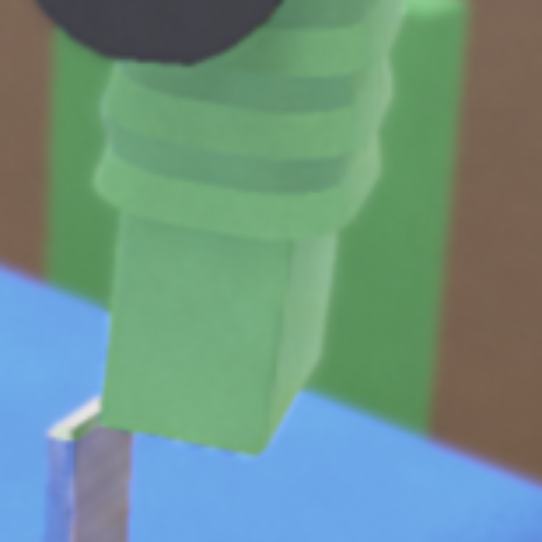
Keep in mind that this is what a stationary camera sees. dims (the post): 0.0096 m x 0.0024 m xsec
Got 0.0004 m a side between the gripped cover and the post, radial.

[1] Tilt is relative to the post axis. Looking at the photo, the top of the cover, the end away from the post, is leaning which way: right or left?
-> right
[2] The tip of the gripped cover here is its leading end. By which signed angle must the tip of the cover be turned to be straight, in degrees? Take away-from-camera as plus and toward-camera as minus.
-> -2°
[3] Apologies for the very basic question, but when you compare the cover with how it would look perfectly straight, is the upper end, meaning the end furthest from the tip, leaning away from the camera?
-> No
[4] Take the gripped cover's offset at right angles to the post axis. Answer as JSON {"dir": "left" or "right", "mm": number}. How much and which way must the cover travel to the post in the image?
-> {"dir": "left", "mm": 8}
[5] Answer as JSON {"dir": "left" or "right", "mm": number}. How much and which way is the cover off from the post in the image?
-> {"dir": "right", "mm": 8}
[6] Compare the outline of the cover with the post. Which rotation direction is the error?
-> Counterclockwise
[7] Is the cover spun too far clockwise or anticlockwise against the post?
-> anticlockwise
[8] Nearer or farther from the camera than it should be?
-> nearer
